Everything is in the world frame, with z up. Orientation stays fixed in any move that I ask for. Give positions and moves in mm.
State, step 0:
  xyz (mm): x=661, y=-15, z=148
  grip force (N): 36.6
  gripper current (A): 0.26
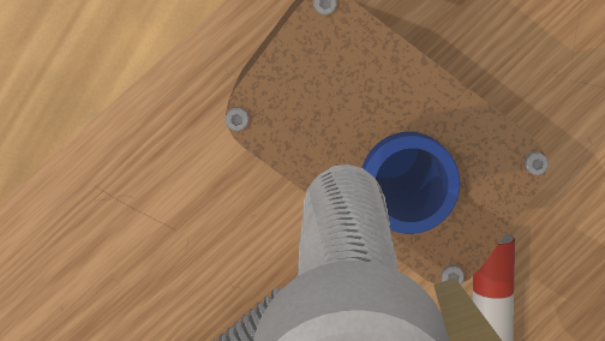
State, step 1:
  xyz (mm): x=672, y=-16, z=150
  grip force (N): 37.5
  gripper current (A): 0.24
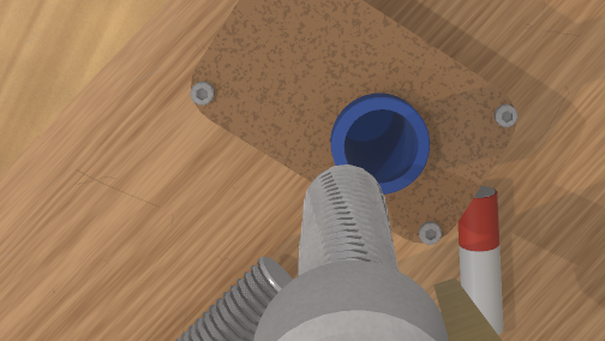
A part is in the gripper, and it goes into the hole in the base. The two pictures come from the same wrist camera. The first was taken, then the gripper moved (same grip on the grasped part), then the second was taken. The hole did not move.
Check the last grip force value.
37.5 N

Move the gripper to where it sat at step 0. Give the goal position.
x=661, y=-15, z=148

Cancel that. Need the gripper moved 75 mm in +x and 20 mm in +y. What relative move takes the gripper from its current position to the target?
x=75, y=20, z=0
